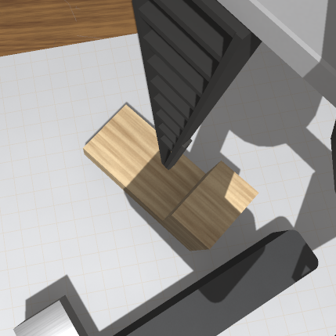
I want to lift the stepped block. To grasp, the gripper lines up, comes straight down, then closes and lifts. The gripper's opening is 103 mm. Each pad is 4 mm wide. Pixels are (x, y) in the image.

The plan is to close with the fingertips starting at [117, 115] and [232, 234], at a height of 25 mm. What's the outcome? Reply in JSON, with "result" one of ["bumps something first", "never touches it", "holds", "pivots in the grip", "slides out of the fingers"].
{"result": "holds"}
